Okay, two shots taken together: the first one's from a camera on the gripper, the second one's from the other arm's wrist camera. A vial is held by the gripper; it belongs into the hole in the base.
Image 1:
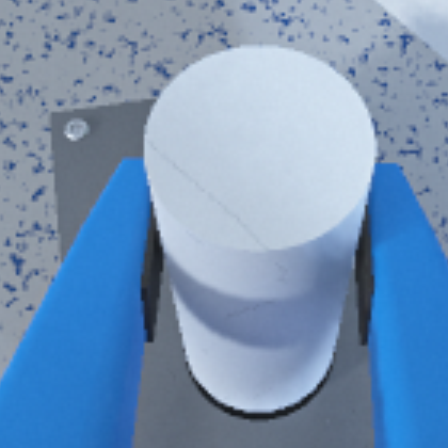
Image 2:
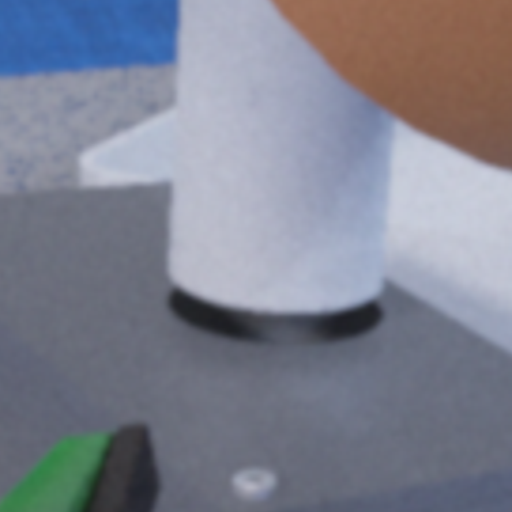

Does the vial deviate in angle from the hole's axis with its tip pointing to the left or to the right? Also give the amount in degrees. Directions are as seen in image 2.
0°
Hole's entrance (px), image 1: (260, 344)
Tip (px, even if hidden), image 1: (260, 337)
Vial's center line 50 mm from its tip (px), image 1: (260, 233)
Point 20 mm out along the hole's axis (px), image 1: (260, 310)
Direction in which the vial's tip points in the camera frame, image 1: [-0.05, 0.48, 0.88]
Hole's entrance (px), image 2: (275, 306)
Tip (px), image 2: (276, 281)
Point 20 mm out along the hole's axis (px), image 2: (284, 161)
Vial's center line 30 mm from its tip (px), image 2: (290, 59)
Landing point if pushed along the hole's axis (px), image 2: (274, 305)
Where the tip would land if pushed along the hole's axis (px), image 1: (260, 342)
